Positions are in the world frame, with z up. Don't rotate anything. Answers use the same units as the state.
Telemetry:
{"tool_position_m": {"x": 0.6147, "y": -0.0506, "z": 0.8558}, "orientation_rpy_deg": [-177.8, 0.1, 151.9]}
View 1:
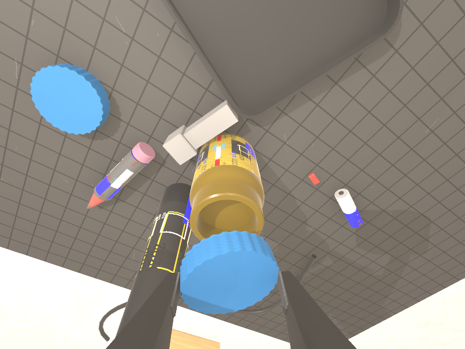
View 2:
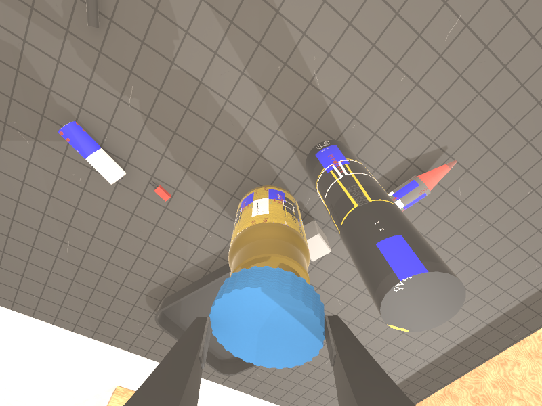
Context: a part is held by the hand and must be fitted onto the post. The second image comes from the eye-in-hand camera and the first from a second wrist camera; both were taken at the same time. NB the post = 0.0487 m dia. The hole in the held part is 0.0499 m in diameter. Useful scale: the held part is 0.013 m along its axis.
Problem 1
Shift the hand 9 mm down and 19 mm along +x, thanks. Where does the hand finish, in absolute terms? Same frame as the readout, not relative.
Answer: {"x": 0.6337, "y": -0.0506, "z": 0.8468}
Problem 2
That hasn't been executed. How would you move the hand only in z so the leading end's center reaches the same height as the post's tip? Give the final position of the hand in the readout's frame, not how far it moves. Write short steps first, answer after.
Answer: Now at {"x": 0.6147, "y": -0.0506, "z": 0.8558}
Move by {"x": 0.0000, "y": 0.0000, "z": -0.0237}
x: 0.6147 + 0.0000 = 0.6147
y: -0.0506 + 0.0000 = -0.0506
z: 0.8558 - 0.0237 = 0.8321
So: {"x": 0.6147, "y": -0.0506, "z": 0.8321}
